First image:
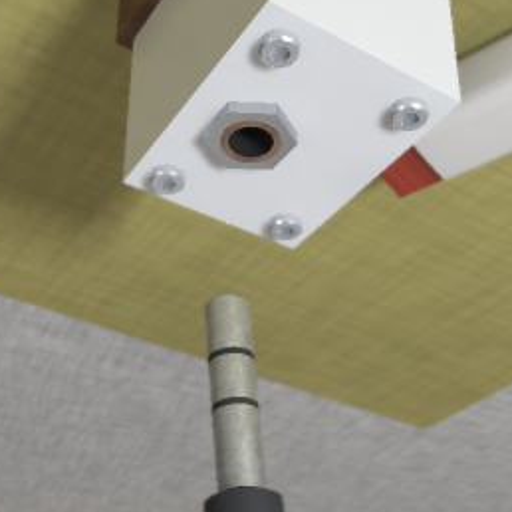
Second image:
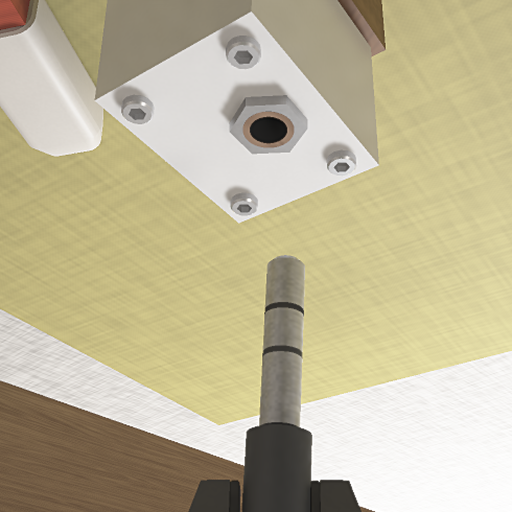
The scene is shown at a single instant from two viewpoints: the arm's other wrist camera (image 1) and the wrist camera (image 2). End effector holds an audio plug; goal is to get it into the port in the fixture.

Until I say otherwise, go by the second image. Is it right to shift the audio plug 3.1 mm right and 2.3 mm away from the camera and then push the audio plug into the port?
No. That move goes the wrong way. Swing the audio plug's tail end 2 degrees right and 4 degrees toward the camera, pivoting on its tip. Shift the audio plug 3.1 mm left and 2.3 mm away from the camera. Then push it straight in.
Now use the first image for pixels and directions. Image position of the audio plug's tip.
(226, 302)
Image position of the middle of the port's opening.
(250, 142)
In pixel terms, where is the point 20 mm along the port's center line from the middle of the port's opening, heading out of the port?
(250, 248)
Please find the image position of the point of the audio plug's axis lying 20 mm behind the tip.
(237, 431)
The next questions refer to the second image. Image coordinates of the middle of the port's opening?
(268, 130)
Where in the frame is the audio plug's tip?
(286, 261)
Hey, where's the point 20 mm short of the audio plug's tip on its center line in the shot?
(281, 373)
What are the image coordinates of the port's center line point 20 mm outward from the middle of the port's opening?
(268, 218)
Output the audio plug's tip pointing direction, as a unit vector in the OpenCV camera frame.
[0.04, -0.93, 0.36]
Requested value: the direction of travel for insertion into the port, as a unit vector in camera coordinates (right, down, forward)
[0.00, -0.90, 0.43]
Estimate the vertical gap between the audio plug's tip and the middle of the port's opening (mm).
30.5 mm
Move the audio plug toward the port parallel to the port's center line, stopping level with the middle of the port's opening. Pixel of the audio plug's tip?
(285, 121)
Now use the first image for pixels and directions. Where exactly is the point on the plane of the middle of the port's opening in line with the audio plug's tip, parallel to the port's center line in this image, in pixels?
(228, 133)
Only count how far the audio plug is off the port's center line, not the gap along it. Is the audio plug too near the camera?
Yes
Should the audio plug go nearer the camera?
No
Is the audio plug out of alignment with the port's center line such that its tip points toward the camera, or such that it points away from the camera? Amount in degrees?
0 degrees
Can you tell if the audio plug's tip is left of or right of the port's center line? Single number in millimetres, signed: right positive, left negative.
-3.4
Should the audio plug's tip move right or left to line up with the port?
Right
